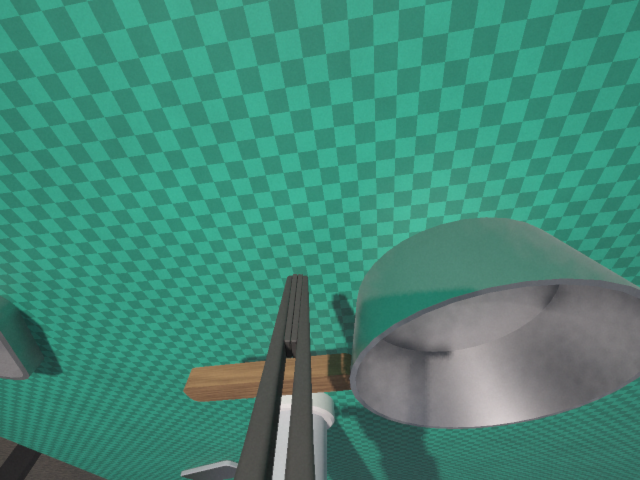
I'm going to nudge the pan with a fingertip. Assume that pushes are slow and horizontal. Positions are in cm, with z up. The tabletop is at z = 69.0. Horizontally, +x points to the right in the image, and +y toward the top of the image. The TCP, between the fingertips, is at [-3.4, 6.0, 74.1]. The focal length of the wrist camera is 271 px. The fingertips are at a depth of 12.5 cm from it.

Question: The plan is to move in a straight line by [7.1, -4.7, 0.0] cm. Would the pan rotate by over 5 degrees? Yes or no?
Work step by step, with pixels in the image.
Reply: The push goes from [298, 282] to [428, 341].
In the image, it goes mostly right.
The center of mass is at [455, 322]. Projected to the push's height, it's at [473, 363].
The push's line passes through the center of mass.
Pushing right, through the center of mass, slides it with almost no turn.
Answer: No
